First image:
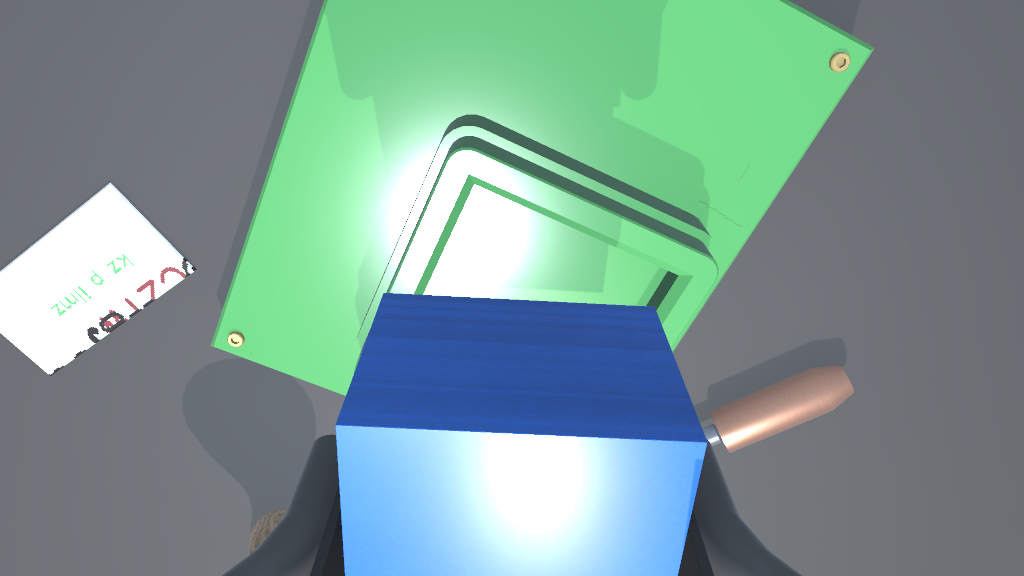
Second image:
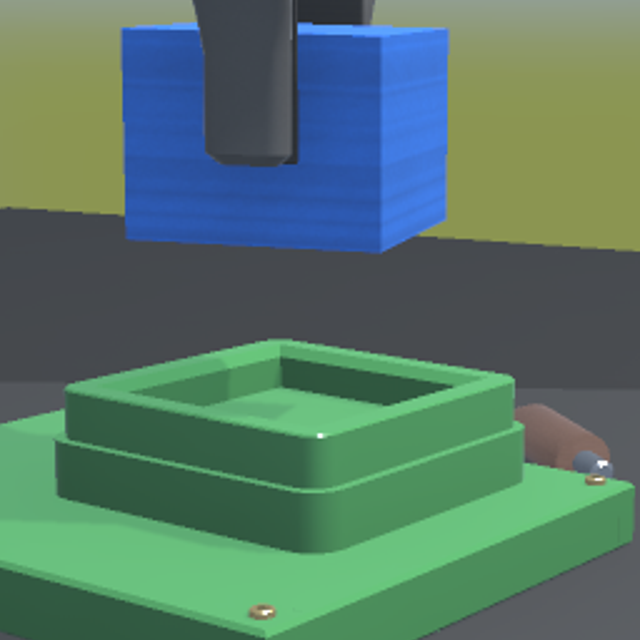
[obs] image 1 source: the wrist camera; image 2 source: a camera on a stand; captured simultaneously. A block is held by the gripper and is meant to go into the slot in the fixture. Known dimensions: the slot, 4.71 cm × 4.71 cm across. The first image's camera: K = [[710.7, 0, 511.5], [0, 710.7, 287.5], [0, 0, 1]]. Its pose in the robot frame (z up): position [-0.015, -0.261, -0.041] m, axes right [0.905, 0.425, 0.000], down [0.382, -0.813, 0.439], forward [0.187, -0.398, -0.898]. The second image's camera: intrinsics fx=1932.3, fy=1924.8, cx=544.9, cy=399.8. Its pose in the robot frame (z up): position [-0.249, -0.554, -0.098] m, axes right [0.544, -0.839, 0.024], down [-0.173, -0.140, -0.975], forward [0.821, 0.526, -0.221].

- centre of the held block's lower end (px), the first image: x=511, y=411
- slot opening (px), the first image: x=529, y=326
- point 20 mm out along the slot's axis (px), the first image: x=532, y=378
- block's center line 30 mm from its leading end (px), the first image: x=511, y=537
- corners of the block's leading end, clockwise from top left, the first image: x=383, y=292, x=654, y=306, x=620, y=511, x=388, y=501
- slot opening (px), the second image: x=294, y=381
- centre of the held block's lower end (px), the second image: x=294, y=229
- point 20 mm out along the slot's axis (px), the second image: x=294, y=275
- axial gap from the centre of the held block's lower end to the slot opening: 29.0 mm
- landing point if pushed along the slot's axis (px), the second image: x=294, y=386
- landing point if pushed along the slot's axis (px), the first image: x=511, y=331
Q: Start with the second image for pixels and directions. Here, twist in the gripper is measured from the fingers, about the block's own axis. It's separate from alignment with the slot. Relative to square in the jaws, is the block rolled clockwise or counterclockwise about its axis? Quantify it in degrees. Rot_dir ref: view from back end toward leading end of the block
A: clockwise, 3 degrees
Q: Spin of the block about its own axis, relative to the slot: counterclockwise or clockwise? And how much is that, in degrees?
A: counterclockwise, 22 degrees
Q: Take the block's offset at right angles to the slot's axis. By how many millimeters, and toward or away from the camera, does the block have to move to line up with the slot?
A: 4.0 mm away from the camera.
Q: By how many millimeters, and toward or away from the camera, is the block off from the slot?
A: 4.0 mm toward the camera.
